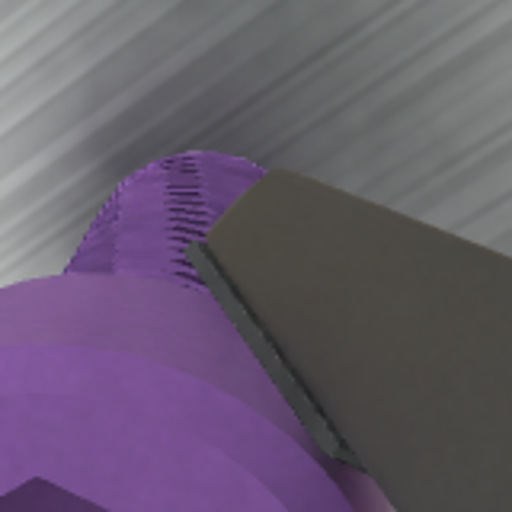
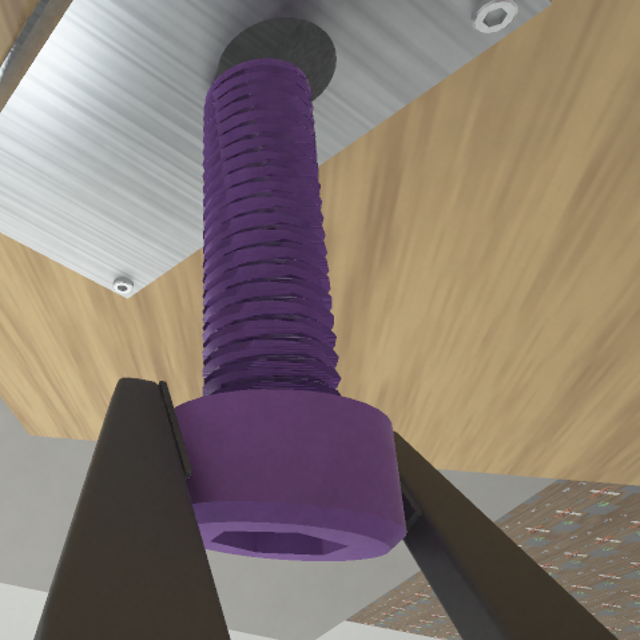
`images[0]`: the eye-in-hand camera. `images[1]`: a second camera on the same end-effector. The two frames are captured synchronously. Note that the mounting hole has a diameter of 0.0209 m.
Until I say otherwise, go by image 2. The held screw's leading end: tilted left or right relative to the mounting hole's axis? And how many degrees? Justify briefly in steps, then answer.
Leading end at (255, 98)
50 mm back along its center line: (266, 325)
If it were straight, that would be at (244, 309)
The difference has a component of 22.6 px right
At about 6.79 px/mm, that's 22.6 / 6.79 = 3.3 mm
Its back end leans asin(3.3 / 50) = 4° that way, so its leading end points left
=> Left, 4 deg
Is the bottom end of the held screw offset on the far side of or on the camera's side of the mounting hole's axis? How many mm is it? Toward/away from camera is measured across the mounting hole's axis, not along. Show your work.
Image 2: leading end at (255, 98), mounting hole at (274, 70)
Image 1: leading end at (202, 244), mounting hole at (248, 280)
Let g be the gap along the axis, d the offset away from image 2's camera, and s the offset to the right in image 2
s ≈ -3.2 mm
In image 2 it looks 4.6 mm out along the axis: 0.58 g + 0.81 d + 0.02 s = 4.6
In image 1 it looks -3.3 mm across the axis (right is positive): -0.93 d - 0.38 s = -3.3
Solving: g = 1.3 mm, d = 4.9 mm
=> Far side, 4.9 mm
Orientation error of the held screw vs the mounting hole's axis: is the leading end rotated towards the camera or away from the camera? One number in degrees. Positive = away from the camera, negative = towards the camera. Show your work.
If it were straight, the held screw would be seen about 37° from end-on
It's seen about 43° from end-on
Its back end leans 43 - 37 = 6° away from the camera, so its leading end points towards the camera
=> -6
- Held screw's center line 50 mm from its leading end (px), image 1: (139, 417)
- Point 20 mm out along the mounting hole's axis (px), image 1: (260, 331)
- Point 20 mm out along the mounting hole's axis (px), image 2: (272, 143)
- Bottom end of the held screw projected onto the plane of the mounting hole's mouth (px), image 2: (256, 94)
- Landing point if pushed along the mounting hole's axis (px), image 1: (201, 242)
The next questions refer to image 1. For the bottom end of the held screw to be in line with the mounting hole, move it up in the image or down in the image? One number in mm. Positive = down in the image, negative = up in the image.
3.6
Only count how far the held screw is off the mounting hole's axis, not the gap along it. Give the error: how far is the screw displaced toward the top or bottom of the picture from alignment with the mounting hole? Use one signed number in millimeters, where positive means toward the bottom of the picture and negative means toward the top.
-3.6 mm
